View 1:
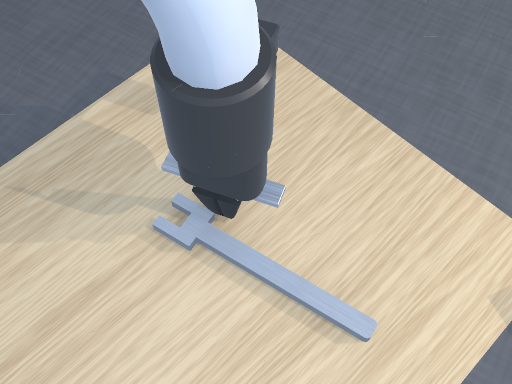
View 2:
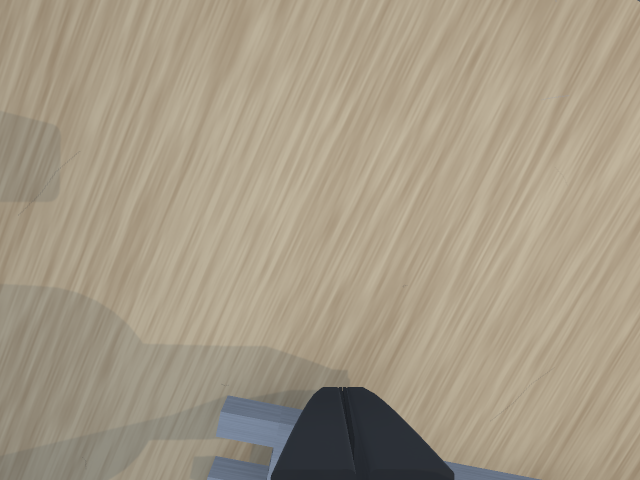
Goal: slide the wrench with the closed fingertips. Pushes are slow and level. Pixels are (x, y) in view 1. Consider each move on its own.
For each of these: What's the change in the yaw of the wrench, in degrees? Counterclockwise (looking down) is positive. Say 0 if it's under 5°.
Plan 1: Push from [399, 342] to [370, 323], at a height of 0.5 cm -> 0
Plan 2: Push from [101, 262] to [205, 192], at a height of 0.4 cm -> -27
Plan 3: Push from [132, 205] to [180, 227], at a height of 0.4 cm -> 0
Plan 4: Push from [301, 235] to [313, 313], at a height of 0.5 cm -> -14
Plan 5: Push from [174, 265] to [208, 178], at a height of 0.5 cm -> -36
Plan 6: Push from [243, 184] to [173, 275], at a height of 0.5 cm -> 35
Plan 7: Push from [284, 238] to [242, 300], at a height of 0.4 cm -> -23
